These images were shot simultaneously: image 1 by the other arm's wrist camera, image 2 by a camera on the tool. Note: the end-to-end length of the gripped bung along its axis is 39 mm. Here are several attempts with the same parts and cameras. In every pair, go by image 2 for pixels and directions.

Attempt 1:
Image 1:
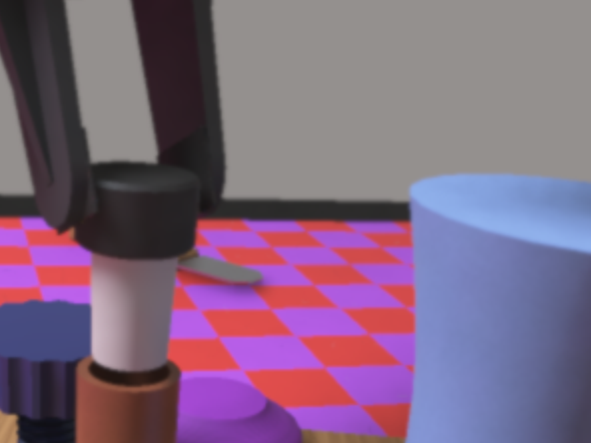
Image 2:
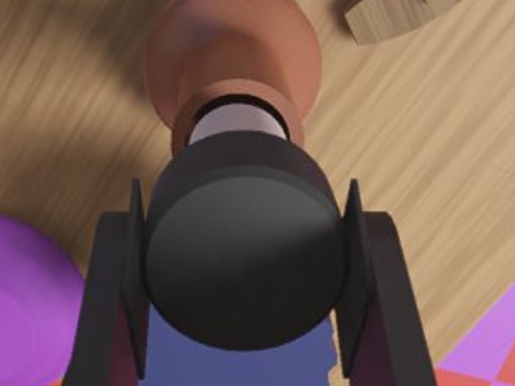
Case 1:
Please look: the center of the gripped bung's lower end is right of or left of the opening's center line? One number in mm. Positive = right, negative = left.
0.0
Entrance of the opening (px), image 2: (237, 144)

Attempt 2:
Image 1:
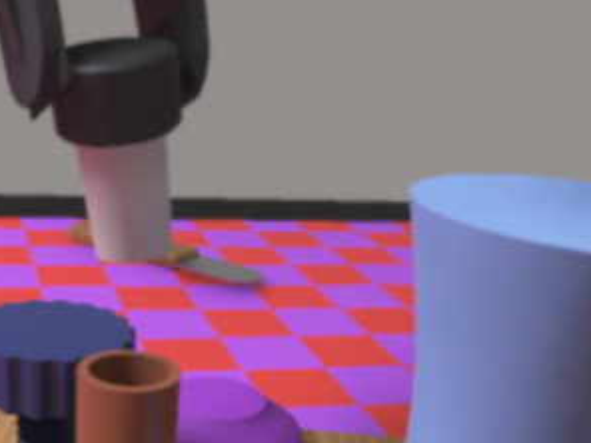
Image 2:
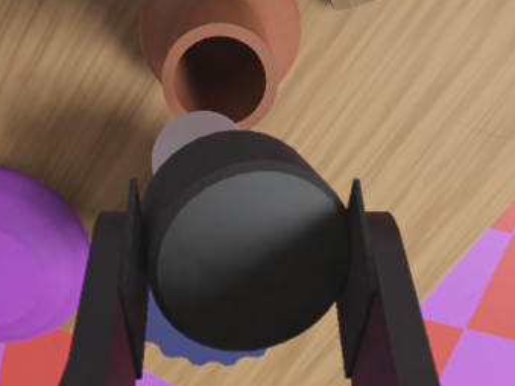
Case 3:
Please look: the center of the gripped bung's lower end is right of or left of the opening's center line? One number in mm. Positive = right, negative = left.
-2.9
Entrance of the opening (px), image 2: (220, 82)

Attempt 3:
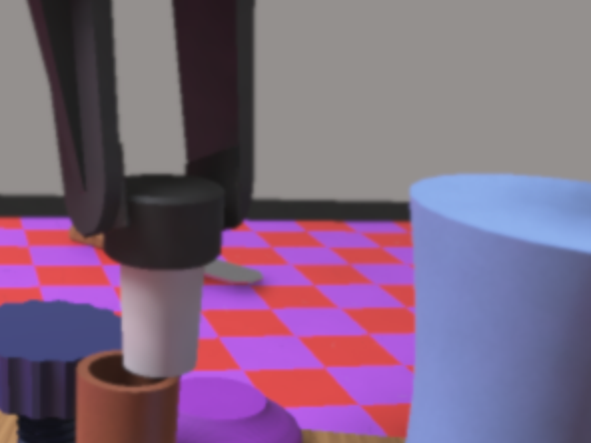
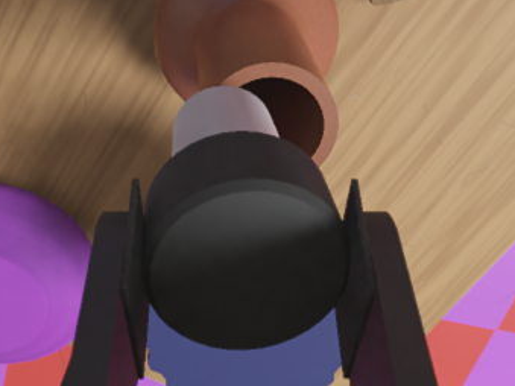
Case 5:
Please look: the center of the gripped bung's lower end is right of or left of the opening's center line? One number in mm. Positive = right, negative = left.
-7.9
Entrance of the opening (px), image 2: (269, 129)
